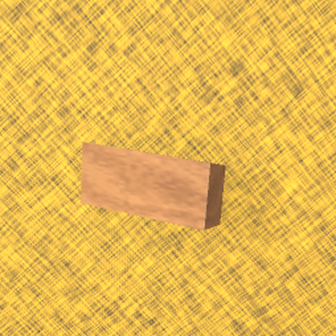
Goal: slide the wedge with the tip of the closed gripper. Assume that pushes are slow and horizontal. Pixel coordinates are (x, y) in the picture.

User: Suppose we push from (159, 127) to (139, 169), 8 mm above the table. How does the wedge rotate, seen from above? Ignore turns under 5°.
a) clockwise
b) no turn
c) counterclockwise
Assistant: c
